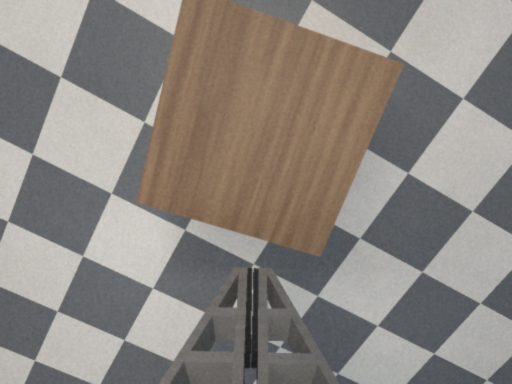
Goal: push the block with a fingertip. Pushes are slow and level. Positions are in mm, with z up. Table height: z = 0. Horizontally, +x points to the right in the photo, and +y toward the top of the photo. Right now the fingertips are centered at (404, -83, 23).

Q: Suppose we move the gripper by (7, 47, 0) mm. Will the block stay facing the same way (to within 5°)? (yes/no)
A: no

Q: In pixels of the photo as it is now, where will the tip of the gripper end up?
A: (276, 138)

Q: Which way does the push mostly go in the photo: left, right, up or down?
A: up

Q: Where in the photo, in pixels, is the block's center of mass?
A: (260, 126)
